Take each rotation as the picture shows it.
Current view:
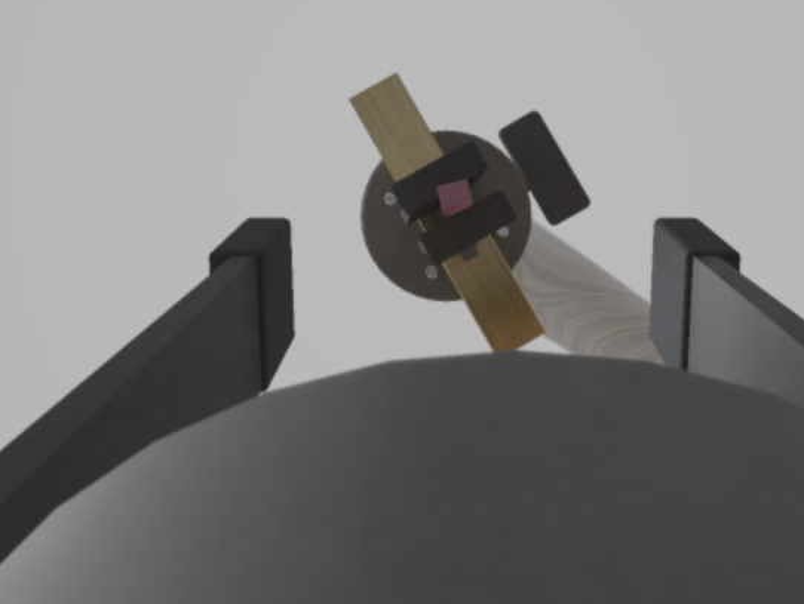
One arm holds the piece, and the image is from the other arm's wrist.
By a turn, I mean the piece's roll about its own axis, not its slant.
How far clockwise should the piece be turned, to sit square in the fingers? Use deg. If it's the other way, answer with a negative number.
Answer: -16
